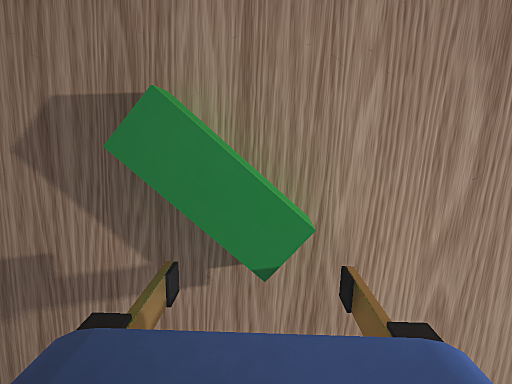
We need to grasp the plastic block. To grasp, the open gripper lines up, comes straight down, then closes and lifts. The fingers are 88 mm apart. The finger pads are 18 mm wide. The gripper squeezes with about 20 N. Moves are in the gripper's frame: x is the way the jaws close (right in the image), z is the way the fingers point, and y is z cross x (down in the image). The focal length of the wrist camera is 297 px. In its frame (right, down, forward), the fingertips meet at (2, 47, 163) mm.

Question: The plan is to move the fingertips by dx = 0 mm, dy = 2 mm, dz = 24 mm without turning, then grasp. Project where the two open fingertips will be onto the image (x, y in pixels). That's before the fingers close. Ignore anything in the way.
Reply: (189, 261) and (330, 265)

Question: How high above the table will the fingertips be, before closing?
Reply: 14 mm

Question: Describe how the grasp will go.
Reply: It slips out as the fingers close.

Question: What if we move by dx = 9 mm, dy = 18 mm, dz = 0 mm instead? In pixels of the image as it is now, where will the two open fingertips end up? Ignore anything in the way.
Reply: (195, 306) and (353, 311)

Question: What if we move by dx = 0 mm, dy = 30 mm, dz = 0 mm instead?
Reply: (180, 325) and (335, 330)
